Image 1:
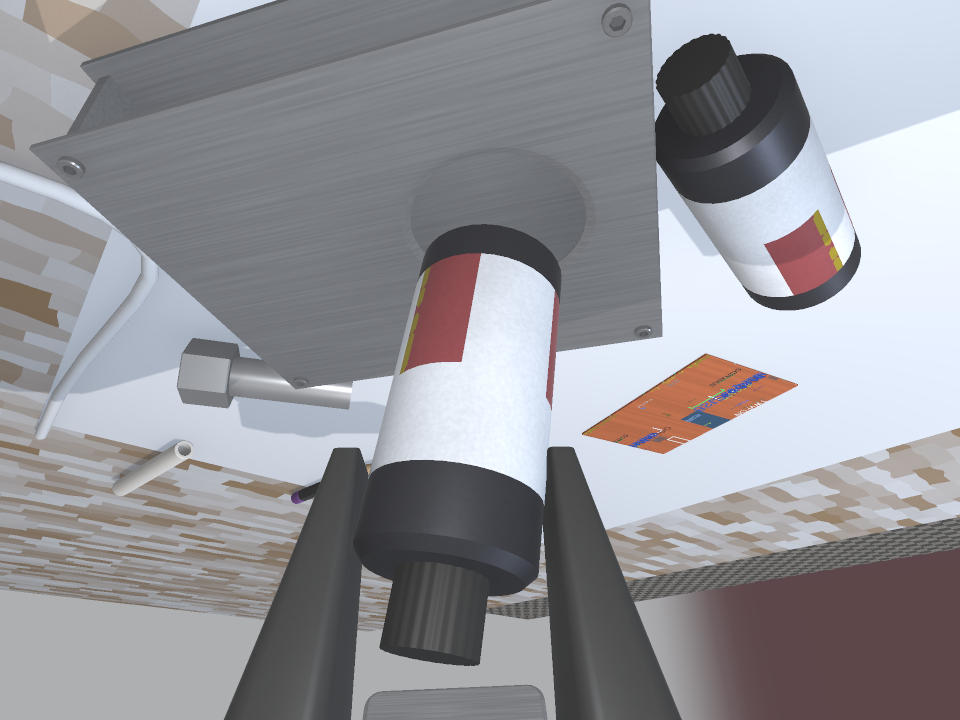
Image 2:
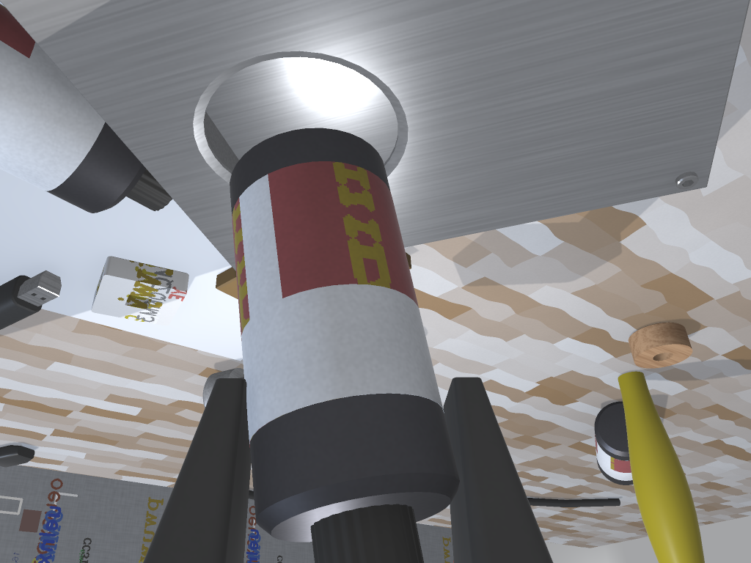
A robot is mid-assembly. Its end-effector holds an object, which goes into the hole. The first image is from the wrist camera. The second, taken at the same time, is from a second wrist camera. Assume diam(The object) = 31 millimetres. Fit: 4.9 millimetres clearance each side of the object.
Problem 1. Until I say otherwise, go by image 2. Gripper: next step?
Tilt the object's back end 7.4° to the left, pivoting on its leading end. Then guide it straight in.
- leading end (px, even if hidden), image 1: [492, 269]
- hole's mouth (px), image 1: [498, 227]
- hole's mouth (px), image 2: [302, 139]
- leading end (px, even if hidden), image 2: [307, 176]
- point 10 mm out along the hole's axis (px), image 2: [301, 174]
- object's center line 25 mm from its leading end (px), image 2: [324, 281]
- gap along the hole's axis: 11.6 mm
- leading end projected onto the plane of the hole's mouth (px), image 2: [308, 134]
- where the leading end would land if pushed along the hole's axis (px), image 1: [492, 231]
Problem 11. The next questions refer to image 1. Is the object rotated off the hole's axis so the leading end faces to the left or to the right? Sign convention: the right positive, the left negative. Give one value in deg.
7.3
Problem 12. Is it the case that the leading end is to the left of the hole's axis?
yes
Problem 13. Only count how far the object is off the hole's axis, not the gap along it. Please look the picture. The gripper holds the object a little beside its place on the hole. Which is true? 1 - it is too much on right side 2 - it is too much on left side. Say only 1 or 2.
2
